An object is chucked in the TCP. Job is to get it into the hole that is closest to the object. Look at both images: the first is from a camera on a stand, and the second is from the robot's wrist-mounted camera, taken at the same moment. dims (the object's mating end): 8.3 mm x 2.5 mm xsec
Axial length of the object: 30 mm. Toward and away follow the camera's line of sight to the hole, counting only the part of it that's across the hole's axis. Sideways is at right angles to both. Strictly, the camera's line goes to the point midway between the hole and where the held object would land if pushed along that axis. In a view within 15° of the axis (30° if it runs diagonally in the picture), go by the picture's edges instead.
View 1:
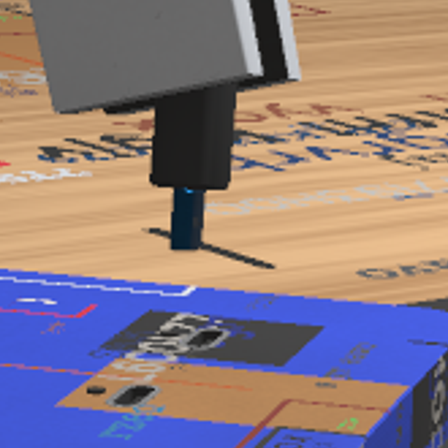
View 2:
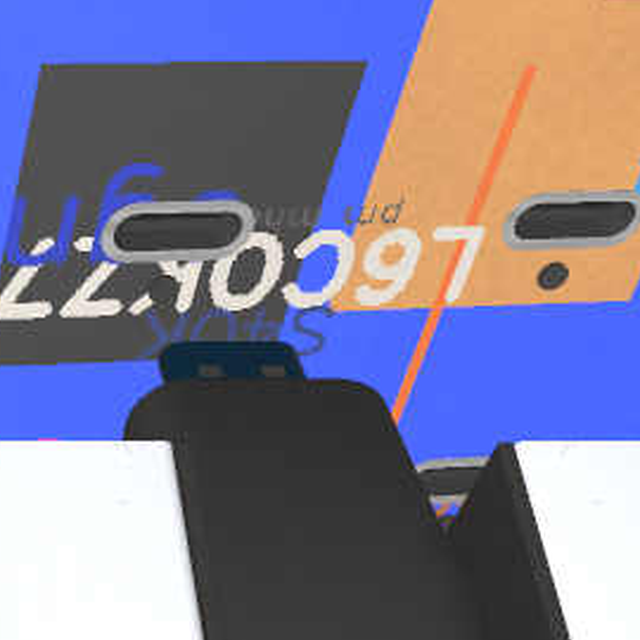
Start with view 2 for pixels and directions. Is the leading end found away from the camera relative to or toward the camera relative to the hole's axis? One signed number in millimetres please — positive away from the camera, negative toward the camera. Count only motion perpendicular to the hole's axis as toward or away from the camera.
2
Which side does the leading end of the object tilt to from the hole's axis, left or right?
Right
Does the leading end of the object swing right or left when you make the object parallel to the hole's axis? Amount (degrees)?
Left, 7°
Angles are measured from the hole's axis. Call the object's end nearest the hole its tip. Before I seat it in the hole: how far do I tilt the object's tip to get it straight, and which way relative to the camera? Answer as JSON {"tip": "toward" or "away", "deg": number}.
{"tip": "toward", "deg": 6}
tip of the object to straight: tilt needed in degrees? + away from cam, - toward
-6°
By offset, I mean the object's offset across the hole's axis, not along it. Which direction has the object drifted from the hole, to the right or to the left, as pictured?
It has drifted to the left.
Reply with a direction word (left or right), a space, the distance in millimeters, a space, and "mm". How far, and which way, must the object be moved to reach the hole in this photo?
right 2 mm
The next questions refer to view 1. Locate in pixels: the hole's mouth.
(204, 338)
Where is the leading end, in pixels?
(185, 250)
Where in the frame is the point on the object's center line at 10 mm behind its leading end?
(191, 160)
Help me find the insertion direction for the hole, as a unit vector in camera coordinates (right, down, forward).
[-0.04, 0.96, 0.28]
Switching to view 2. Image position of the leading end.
(226, 356)
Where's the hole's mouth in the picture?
(177, 231)
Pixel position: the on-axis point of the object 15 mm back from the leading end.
(283, 516)
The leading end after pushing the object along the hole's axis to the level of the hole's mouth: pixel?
(168, 266)
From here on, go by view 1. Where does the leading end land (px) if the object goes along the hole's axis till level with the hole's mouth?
(182, 336)
